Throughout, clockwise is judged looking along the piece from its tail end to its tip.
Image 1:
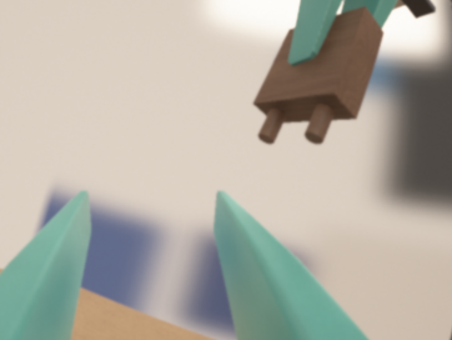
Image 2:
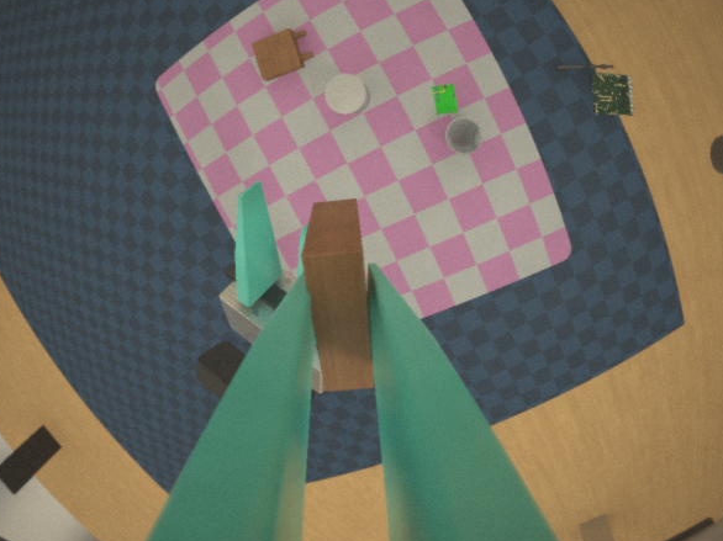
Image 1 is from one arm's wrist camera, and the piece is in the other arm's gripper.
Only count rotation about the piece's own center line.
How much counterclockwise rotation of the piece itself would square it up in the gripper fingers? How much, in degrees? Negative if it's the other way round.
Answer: -7
